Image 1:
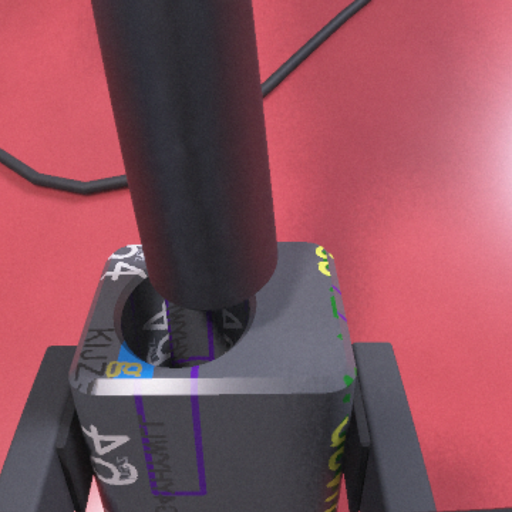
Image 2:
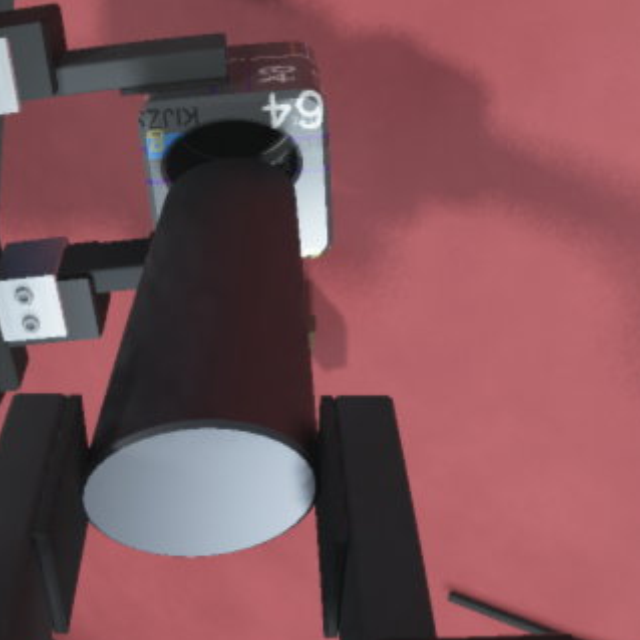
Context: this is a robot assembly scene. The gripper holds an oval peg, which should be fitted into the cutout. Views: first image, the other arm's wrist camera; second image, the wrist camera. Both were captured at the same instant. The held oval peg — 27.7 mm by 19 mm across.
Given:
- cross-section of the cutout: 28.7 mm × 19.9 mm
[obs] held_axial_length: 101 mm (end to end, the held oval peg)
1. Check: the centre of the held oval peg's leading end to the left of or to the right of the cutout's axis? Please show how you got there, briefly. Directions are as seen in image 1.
Tip at (212, 259), cutout at (185, 304)
Gap along the axis ≈ 8.2 mm
Pushed straight in, it lands at (215, 306)
Its miss has a component of 29.9 px right
Scale that way ≈ 6.55 px/mm
Offset = 29.9 / 6.55 = 4.6 mm
So: Right

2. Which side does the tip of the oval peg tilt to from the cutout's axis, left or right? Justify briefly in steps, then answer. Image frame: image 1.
Tip at (212, 259)
30 mm back along its center line: (180, 57)
If it were straight, that would be at (204, 55)
The difference has a component of 23.6 px left
At about 8.08 px/mm, that's 23.6 / 8.08 = 2.9 mm
Its back end leans asin(2.9 / 30) = 6° that way, so its tip points right
So: Right

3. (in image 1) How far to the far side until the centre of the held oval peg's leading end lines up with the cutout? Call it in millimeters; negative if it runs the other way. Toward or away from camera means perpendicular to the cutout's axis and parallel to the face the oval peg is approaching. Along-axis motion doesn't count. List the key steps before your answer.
Image 1: tip at (212, 259), cutout at (185, 304)
Image 2: tip at (229, 200), cutout at (231, 165)
Let g be the gap along the axis, d the offset away from image 1's camera, and s the offset to the right in image 1
s ≈ 4.6 mm
In image 1 it looks 6.1 mm out along the axis: 0.83 g + 0.56 d - 0.02 s = 6.1
In image 2 it looks 0.1 mm across the axis (right is positive): 0.97 d + 0.24 s = 0.1
Solving: g = 8.2 mm, d = -1.0 mm
So: 1.0

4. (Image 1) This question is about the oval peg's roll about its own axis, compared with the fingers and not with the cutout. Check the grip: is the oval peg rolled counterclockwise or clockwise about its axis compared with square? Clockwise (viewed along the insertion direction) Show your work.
Across its tip, its midline runs from (153, 268) to (272, 251)
Square in the fingers, that would run from (155, 263) to (272, 256)
So it's rolled about 10° counterclockwise
So: Counterclockwise

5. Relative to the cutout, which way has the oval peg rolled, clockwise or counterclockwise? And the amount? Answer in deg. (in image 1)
Counterclockwise, 5°

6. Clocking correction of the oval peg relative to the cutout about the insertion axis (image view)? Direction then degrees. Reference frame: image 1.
CW 5 deg
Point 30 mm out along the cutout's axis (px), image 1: (171, 115)
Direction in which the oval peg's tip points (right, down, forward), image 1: [0.10, 0.75, 0.65]
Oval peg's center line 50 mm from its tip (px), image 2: (218, 300)
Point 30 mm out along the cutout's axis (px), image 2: (228, 225)
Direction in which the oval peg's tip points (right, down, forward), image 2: [0.01, -0.53, 0.85]
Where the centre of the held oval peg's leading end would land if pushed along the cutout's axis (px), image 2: (230, 185)

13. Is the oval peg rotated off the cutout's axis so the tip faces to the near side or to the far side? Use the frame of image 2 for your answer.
Far side
